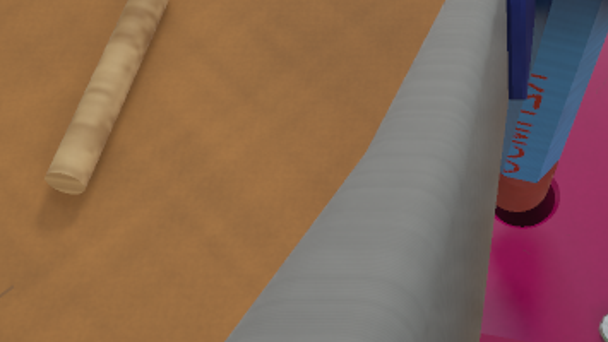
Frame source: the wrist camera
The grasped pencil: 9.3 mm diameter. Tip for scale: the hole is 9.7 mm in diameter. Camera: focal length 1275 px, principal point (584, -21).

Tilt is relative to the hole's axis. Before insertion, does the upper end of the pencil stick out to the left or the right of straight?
right

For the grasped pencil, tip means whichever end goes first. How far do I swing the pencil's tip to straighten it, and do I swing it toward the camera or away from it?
9°, toward the camera

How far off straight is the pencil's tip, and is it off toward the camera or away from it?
9°, away from the camera

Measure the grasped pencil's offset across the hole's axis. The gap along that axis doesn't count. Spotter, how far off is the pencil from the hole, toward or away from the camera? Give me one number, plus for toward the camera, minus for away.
+3.9 mm

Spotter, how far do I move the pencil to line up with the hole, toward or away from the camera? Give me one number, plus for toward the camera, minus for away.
-3.9 mm

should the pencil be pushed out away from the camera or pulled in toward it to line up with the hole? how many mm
pushed out away from the camera, 3.9 mm

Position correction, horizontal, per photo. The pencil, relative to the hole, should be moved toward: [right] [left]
Right
